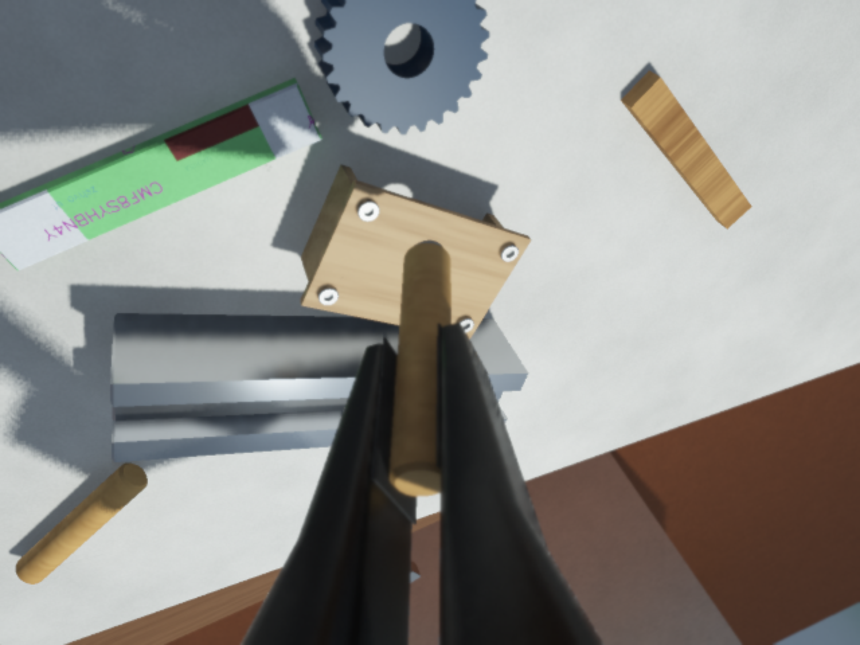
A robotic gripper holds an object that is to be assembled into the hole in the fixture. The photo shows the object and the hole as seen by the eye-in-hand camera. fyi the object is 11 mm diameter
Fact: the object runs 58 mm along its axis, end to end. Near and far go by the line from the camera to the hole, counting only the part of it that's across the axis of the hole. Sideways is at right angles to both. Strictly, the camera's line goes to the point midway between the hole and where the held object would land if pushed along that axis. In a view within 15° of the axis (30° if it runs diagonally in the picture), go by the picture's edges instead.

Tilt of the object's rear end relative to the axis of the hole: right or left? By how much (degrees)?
Left, 20.3°

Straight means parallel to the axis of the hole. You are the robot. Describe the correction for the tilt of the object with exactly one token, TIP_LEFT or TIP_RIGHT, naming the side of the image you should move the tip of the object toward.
TIP_LEFT

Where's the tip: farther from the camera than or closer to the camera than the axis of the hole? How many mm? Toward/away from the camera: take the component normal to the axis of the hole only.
Closer, 18 mm
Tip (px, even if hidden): (427, 258)
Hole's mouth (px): (425, 258)
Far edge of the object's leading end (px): (434, 271)
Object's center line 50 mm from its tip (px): (422, 442)
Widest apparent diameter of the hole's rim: 42 px
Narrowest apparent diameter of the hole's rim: 33 px
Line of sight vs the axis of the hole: 38.6°
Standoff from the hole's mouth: 23 mm
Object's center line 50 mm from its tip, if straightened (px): (517, 411)
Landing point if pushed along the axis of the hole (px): (398, 209)
